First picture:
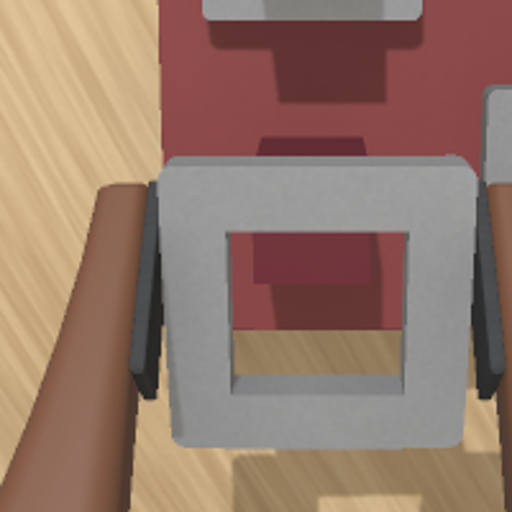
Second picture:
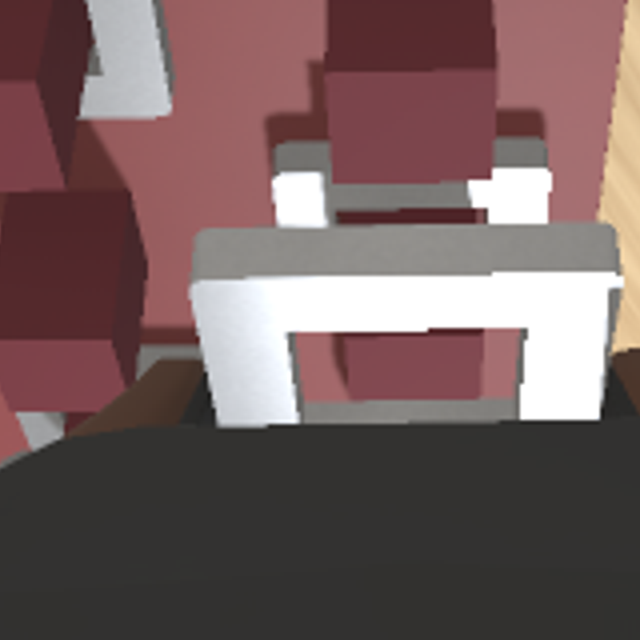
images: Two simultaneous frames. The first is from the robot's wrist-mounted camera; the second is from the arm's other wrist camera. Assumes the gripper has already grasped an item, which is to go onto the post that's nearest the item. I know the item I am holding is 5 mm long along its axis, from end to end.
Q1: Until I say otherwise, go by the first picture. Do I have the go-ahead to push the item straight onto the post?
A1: Yes. It's lined up and straight, so slide it straight on.
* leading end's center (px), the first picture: (317, 298)
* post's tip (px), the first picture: (311, 228)
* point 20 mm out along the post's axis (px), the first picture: (310, 282)
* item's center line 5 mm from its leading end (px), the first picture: (317, 316)
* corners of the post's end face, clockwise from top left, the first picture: (251, 171), (371, 171), (369, 283), (253, 283)
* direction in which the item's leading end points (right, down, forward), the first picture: [0.00, -0.20, 0.98]
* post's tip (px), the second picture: (412, 129)
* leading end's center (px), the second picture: (407, 341)
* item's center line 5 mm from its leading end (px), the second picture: (408, 393)
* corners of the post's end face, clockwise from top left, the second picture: (324, 73), (498, 69), (492, 182), (332, 184)
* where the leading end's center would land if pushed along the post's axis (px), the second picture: (403, 126)
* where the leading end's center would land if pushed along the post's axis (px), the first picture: (317, 232)
